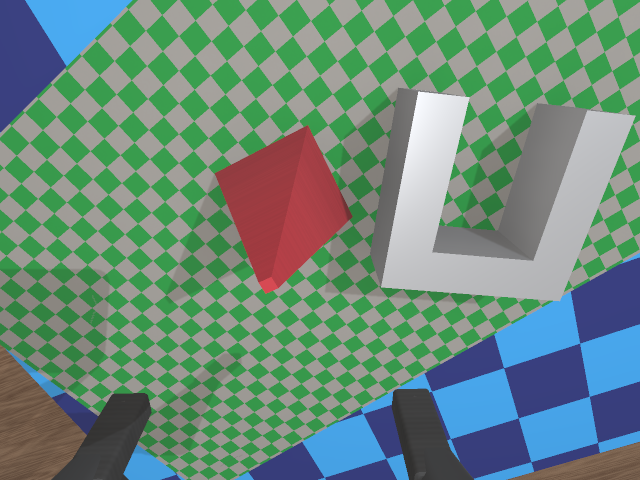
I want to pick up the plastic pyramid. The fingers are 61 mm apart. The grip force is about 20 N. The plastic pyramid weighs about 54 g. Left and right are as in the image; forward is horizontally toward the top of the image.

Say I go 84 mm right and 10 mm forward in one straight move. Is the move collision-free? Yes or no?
Yes
